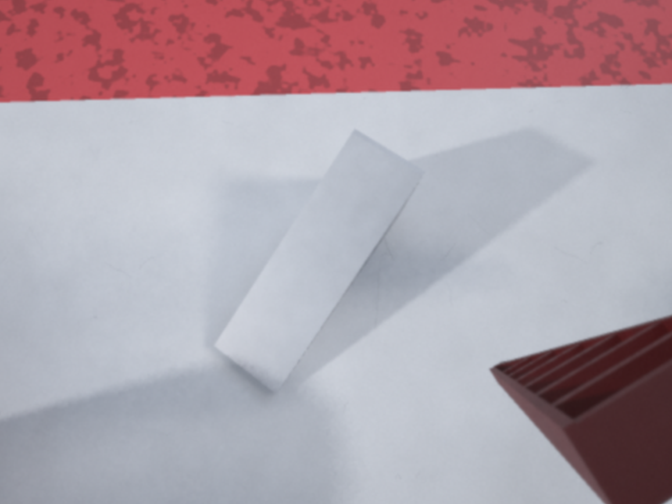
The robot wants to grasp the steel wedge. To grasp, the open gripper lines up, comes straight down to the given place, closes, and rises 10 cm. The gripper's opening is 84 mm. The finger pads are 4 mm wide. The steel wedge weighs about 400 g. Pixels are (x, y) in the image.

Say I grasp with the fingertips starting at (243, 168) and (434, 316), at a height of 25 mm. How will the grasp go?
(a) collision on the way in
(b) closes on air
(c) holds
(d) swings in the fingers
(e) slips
c
